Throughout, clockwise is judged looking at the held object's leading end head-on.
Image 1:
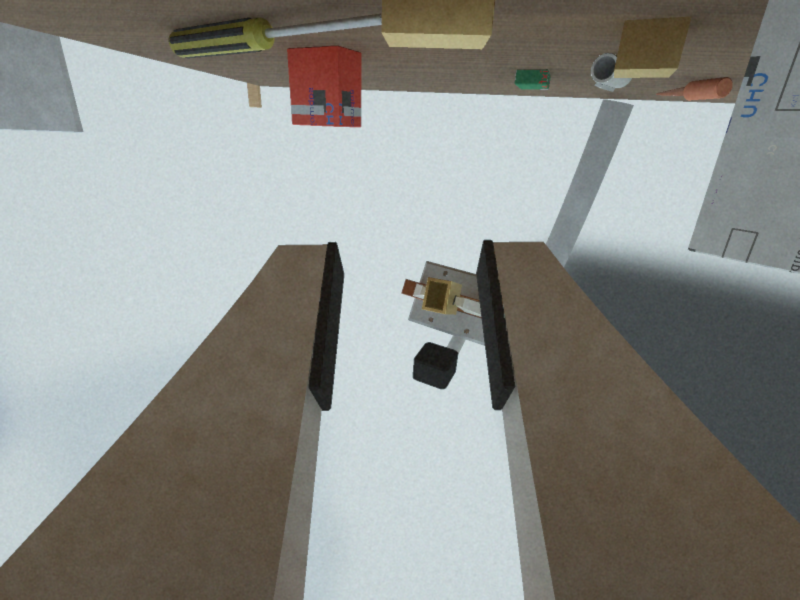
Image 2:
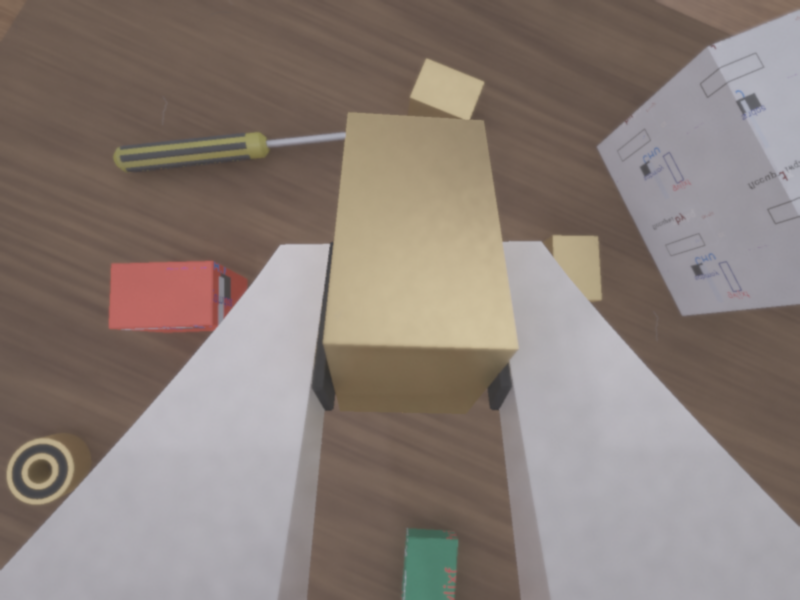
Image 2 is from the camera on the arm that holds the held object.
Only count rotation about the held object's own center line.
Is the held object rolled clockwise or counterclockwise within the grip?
counterclockwise
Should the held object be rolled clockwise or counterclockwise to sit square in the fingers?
clockwise
